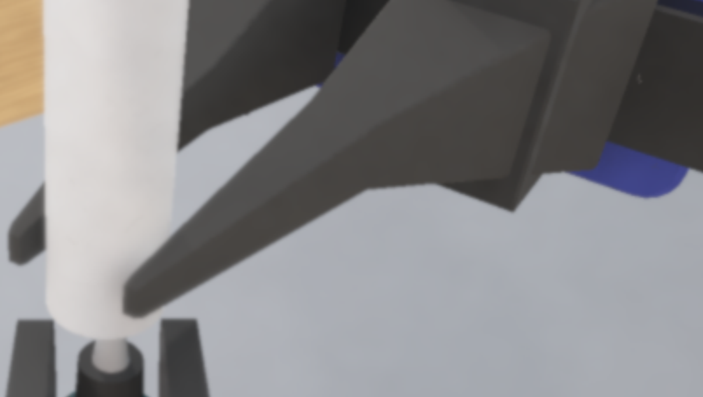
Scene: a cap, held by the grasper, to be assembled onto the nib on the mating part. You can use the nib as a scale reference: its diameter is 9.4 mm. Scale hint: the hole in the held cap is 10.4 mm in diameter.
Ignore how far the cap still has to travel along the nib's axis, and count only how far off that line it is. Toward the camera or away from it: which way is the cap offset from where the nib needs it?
Toward

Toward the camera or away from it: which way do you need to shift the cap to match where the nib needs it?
Away

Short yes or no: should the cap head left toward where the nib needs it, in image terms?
No

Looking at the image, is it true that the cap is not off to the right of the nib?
Yes

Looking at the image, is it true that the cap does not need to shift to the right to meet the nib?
No
